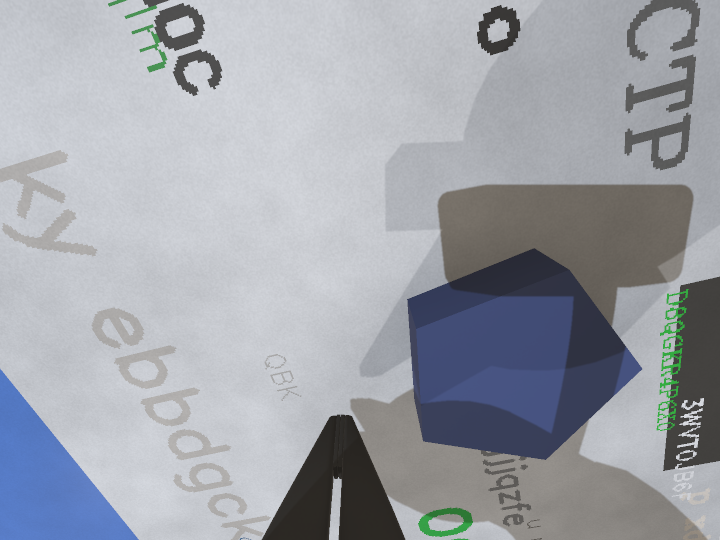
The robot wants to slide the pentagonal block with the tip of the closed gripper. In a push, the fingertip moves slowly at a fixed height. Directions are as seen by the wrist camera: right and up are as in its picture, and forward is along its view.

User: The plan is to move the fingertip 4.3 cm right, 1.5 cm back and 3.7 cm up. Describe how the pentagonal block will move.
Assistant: It slides, and turns clockwise by about 30° (seen from above).

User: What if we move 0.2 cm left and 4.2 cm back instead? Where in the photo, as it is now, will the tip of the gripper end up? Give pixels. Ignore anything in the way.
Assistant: [322, 503]

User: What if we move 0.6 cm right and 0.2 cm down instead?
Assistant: [359, 426]

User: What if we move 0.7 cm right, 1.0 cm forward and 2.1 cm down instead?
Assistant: [360, 463]
